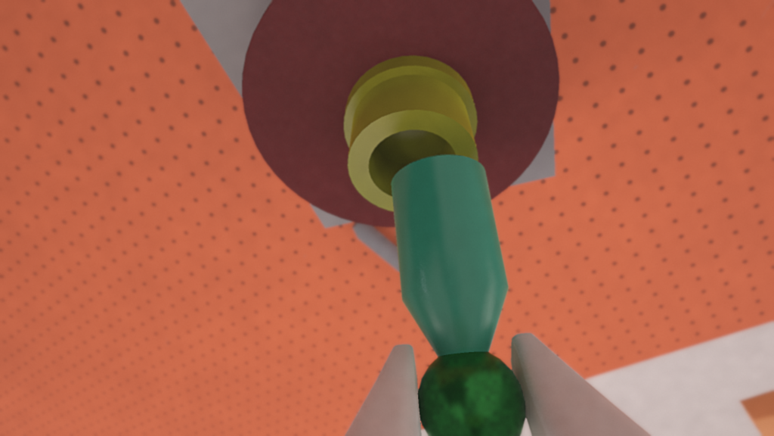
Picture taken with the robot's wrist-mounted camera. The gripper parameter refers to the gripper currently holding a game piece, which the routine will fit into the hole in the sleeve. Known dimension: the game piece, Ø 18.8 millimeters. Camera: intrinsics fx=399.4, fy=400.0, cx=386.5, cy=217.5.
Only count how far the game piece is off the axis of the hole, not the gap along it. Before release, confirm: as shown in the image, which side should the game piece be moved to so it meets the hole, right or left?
Left
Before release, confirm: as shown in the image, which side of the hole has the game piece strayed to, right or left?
Right
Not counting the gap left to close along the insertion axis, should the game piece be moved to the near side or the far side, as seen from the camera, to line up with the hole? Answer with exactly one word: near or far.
far
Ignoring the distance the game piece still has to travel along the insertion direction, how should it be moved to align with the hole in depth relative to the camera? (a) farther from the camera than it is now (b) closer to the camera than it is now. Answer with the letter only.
a
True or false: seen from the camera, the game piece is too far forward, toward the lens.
True
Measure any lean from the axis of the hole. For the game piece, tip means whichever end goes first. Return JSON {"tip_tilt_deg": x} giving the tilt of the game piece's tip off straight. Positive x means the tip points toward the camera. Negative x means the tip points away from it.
{"tip_tilt_deg": 21}
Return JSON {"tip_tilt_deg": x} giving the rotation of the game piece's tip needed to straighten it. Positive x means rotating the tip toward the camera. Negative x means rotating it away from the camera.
{"tip_tilt_deg": -21}
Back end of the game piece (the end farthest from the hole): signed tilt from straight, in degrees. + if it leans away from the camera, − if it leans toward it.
21°
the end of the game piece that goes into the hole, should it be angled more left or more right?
right
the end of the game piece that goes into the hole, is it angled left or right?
left
